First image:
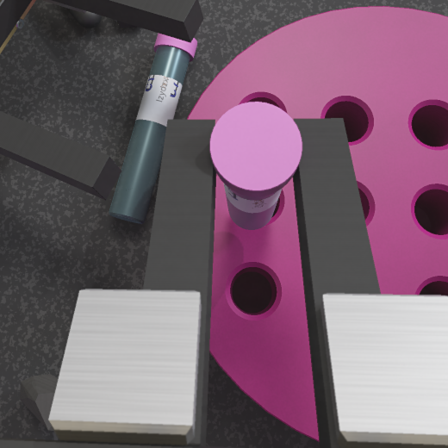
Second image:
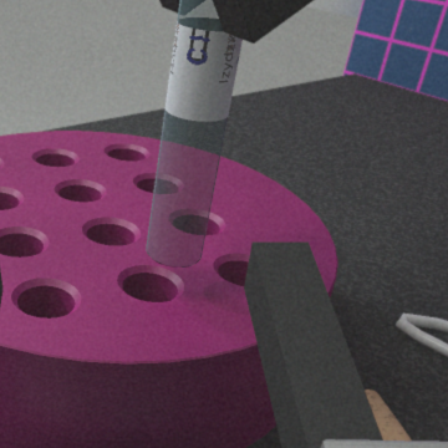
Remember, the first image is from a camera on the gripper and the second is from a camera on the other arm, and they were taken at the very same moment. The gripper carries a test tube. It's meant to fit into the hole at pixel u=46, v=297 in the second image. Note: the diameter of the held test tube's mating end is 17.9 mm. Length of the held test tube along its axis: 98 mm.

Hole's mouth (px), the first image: (261, 116)
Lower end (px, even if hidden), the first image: (250, 207)
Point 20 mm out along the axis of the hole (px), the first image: (262, 101)
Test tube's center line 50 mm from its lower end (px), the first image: (252, 183)
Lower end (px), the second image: (173, 254)
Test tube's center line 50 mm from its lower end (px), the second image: (197, 104)
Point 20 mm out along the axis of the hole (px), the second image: (49, 243)
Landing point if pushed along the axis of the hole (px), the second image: (168, 285)
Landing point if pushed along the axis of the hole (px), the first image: (250, 211)
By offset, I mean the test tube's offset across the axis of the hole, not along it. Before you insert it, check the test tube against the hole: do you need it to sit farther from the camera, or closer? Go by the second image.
Closer
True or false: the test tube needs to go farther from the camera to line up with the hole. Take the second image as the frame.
False
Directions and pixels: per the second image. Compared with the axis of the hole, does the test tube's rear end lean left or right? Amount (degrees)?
Right, 0.1°
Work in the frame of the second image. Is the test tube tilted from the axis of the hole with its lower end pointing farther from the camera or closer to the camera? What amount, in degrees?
0.0°
